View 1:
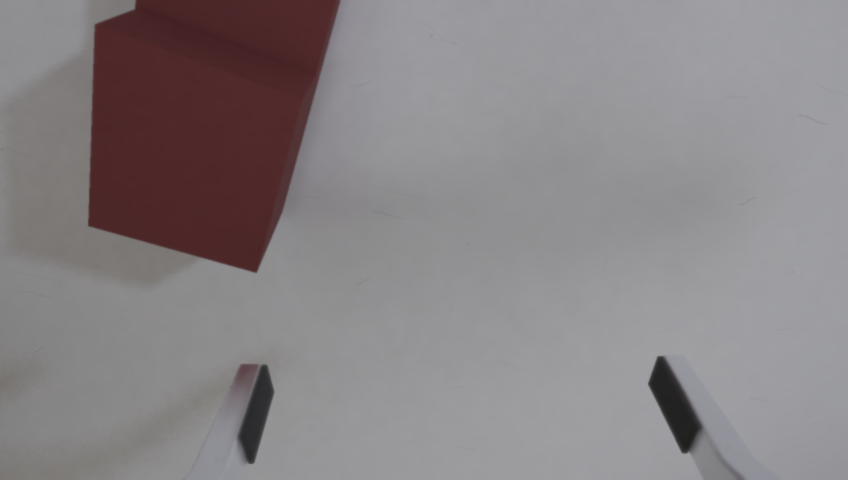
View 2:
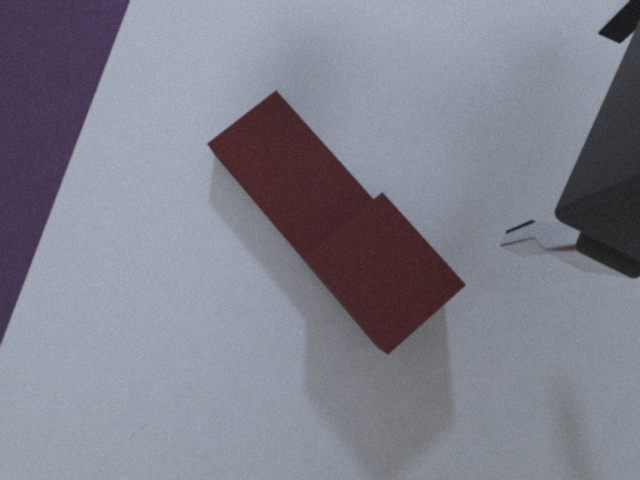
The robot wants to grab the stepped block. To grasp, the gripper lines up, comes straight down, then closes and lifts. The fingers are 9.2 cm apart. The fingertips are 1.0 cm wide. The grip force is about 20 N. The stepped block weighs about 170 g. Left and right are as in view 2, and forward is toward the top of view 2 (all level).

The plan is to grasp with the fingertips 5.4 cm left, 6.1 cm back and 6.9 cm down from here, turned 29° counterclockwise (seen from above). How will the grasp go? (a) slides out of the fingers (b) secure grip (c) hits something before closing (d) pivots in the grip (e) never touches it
a
